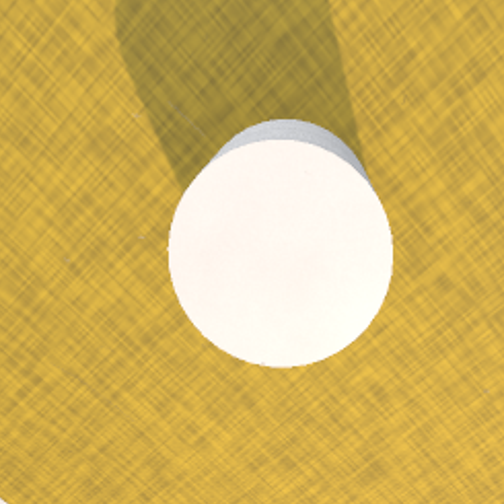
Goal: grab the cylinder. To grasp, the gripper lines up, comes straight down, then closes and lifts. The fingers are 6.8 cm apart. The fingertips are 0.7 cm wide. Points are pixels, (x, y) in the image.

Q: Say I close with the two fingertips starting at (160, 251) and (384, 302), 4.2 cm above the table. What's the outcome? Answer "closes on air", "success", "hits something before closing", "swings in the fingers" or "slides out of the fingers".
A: success
